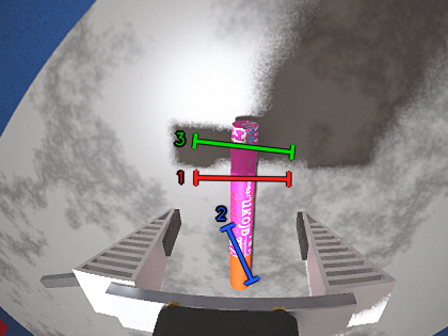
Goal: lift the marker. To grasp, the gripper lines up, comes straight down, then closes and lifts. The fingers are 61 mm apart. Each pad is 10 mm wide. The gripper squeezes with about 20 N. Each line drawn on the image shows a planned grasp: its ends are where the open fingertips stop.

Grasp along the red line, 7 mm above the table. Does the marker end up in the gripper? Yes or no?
Yes
